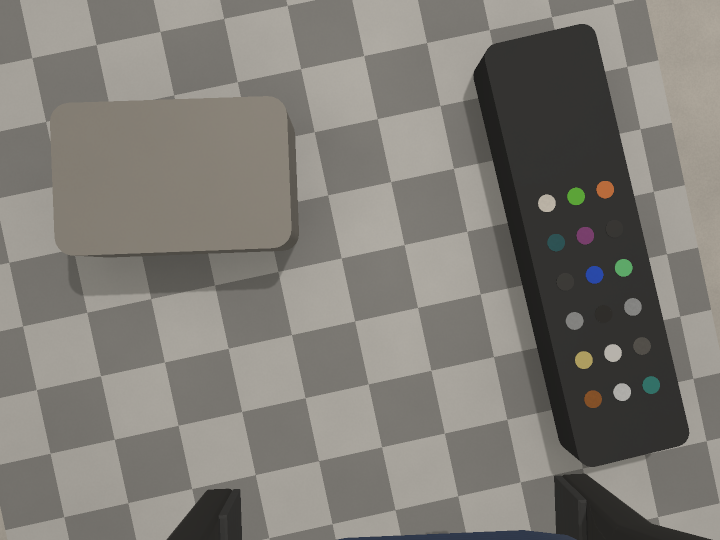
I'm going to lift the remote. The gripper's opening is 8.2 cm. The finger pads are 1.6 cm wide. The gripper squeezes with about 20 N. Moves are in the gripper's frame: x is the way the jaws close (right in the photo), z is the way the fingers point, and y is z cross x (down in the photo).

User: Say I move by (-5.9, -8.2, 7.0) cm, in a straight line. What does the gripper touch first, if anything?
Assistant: The bar of soap
